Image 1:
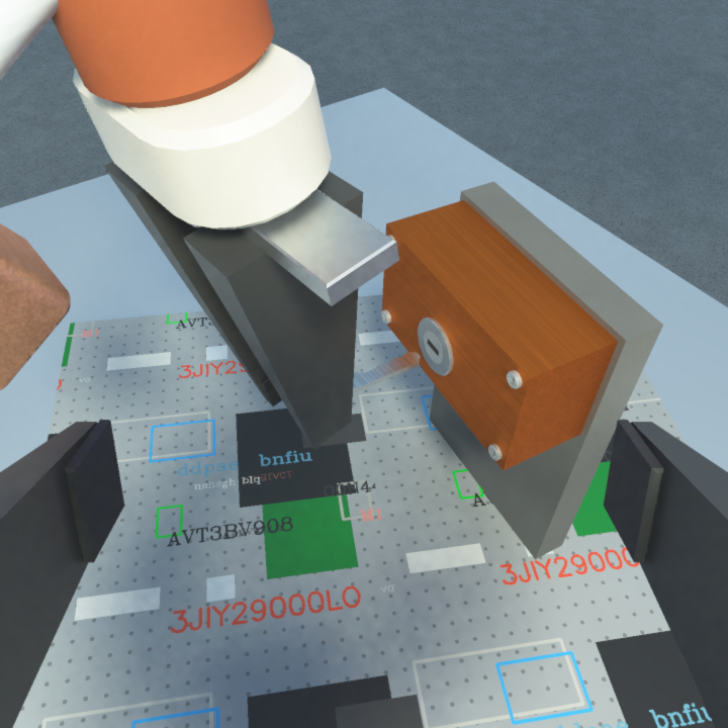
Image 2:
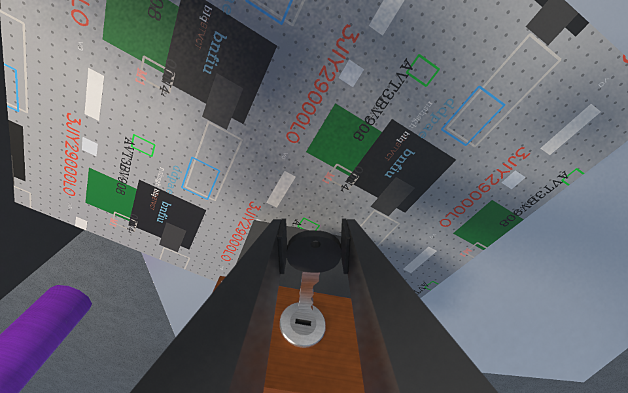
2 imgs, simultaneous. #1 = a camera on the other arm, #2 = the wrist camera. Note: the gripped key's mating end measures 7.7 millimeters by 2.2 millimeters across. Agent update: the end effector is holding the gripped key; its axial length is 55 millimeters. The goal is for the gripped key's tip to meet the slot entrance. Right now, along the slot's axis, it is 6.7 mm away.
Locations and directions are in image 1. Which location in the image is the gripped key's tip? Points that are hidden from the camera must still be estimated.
(418, 356)

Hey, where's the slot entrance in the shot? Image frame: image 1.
(433, 347)

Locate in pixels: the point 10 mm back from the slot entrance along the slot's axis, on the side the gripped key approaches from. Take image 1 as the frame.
(411, 355)

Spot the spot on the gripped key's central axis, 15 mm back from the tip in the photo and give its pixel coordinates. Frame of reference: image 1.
(386, 369)

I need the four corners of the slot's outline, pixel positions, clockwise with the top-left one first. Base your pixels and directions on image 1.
(427, 338), (439, 351), (438, 356), (427, 343)

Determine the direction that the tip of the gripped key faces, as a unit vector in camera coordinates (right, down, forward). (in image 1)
[0.84, -0.34, 0.43]

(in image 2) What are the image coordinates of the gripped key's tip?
(305, 311)

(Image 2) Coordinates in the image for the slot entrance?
(303, 322)

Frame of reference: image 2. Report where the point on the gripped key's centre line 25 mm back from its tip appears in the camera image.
(309, 281)

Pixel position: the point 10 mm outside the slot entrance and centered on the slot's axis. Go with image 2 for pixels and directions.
(306, 310)

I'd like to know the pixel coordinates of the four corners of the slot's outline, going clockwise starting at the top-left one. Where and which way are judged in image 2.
(295, 318), (311, 321), (310, 326), (294, 323)

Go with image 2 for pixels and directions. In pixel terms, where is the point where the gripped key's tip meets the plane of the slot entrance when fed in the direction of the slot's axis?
(303, 319)

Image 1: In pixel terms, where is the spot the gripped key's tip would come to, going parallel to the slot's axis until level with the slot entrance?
(432, 350)

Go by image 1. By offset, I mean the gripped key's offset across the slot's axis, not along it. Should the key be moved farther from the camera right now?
No

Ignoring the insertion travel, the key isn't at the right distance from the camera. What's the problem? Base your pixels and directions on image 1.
It's too far from the camera.

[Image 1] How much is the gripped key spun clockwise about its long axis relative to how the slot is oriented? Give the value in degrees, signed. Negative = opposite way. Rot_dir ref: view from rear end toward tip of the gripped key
-4.8

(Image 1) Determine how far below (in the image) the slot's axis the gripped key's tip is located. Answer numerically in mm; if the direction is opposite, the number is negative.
1.1

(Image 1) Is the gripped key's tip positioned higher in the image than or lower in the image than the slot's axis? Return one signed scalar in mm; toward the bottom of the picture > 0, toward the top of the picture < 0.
1.1

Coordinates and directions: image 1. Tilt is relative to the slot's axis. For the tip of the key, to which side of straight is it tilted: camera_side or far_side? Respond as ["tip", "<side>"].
["tip", "far_side"]

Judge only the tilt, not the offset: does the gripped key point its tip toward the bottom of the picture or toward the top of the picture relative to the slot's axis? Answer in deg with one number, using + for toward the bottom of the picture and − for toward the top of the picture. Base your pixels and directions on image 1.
-1.4
